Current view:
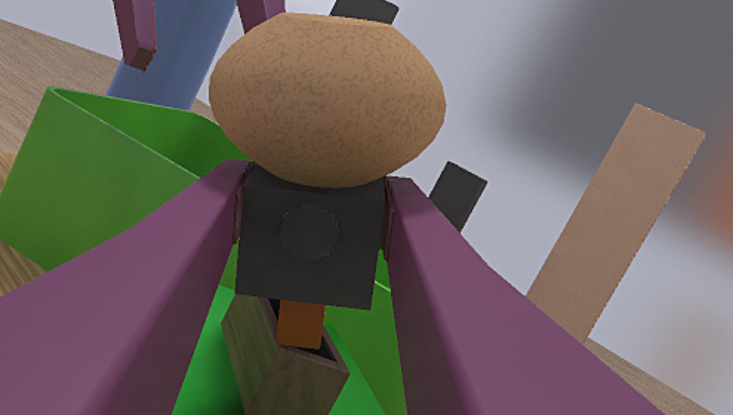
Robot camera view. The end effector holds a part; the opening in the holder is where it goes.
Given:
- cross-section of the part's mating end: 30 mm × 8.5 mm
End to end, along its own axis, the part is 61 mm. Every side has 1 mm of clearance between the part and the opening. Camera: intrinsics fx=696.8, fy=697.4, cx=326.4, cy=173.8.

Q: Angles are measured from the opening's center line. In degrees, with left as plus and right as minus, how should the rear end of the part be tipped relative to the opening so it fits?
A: -20°
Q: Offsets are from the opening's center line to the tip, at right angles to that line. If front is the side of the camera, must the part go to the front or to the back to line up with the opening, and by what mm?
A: To the back, 5.3 mm.
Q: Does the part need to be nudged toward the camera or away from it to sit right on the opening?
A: Away from it
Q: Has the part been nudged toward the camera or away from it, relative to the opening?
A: Toward it
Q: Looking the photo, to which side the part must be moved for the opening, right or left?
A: Left
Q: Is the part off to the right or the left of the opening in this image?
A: The right
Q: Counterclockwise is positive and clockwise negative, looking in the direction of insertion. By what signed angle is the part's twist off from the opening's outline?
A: -19°
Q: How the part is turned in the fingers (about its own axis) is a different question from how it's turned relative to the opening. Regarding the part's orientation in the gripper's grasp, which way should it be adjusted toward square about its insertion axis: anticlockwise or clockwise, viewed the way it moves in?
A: Anticlockwise
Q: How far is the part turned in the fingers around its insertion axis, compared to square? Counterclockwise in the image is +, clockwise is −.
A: -2°
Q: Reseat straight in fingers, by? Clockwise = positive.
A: -2°
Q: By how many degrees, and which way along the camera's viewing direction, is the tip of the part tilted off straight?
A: 10° away from the camera
